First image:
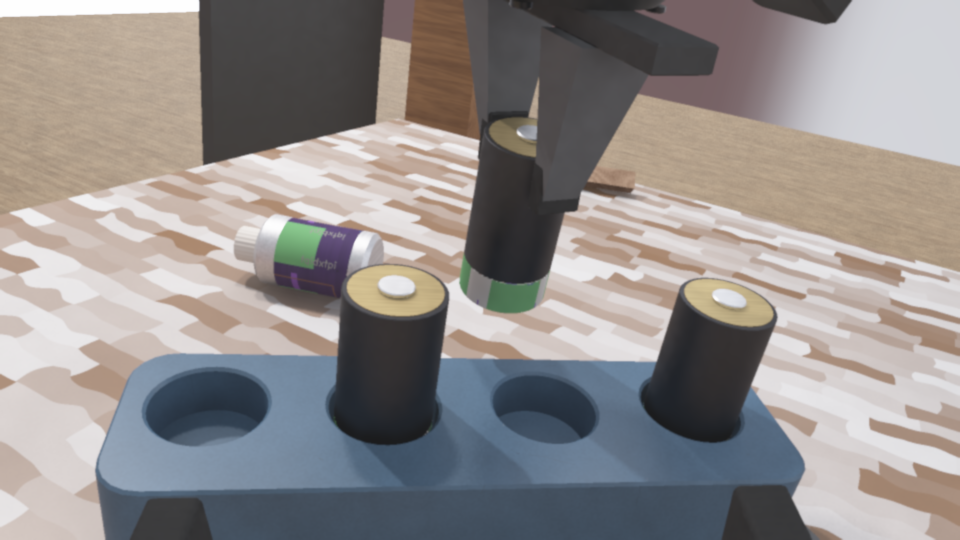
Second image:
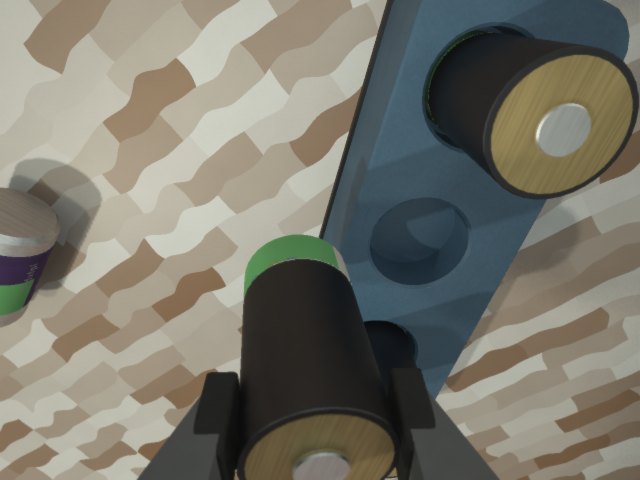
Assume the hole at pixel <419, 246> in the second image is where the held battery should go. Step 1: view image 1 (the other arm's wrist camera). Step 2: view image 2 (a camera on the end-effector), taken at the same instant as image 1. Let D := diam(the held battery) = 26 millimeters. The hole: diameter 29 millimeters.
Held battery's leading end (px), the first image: [501, 287]
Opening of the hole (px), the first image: [544, 405]
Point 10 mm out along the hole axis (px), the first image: [551, 376]
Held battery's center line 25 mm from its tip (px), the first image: [516, 217]
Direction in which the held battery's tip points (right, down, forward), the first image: [-0.15, 0.80, 0.58]
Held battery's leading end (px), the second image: [296, 277]
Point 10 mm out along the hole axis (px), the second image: [428, 264]
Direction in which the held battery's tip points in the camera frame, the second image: [-0.13, -0.52, 0.85]
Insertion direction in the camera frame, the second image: [-0.03, -0.49, 0.87]
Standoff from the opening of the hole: 17 mm
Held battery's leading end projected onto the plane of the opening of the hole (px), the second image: [297, 245]
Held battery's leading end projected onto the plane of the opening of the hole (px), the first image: [493, 333]
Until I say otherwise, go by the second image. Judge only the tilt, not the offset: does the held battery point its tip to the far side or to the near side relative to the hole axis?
Near side
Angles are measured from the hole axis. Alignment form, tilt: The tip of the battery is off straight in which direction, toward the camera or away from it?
The tip is off straight by 3° toward the camera.
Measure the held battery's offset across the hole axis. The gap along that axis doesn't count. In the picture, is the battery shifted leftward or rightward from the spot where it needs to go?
It's shifted leftward.
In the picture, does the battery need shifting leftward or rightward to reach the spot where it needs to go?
It needs shifting rightward.
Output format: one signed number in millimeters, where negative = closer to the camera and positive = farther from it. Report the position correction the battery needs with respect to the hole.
8
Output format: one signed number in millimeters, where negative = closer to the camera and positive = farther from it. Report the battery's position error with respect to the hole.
-8
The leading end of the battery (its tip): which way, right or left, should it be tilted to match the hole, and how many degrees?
Right, 5°
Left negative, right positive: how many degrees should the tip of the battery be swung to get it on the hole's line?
5°
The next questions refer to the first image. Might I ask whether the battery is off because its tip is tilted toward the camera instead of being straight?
No
